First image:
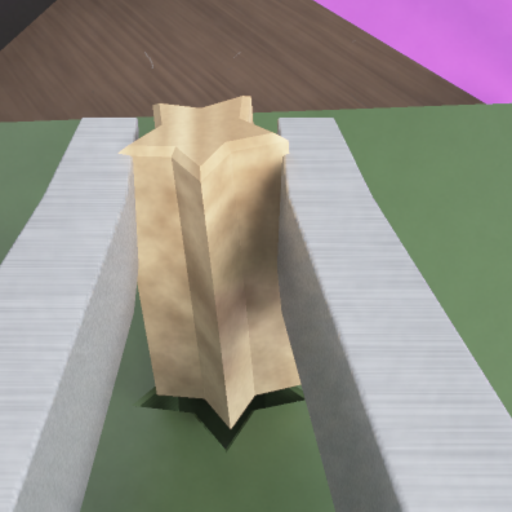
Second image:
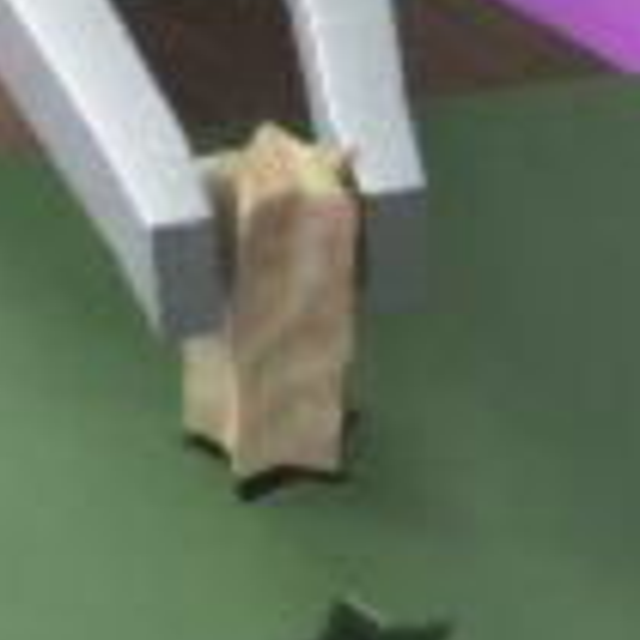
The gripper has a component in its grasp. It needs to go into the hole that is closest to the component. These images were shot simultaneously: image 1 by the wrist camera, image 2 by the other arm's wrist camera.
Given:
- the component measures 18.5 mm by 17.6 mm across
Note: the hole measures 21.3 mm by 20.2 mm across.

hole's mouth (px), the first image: (221, 381)
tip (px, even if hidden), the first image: (229, 377)
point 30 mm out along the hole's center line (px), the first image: (216, 185)
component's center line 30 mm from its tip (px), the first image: (206, 181)
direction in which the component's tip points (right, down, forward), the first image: [0.10, 0.83, 0.55]
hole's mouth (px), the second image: (280, 442)
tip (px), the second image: (270, 438)
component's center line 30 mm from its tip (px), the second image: (282, 219)
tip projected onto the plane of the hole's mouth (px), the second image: (270, 443)
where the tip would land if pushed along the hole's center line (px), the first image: (229, 381)

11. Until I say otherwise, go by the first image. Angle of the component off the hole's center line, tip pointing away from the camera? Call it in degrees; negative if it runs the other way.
0

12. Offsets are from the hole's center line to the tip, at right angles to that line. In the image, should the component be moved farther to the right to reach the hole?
No

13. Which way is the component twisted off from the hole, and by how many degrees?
Clockwise, 2°

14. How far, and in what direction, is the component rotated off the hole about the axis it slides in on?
2 degrees clockwise
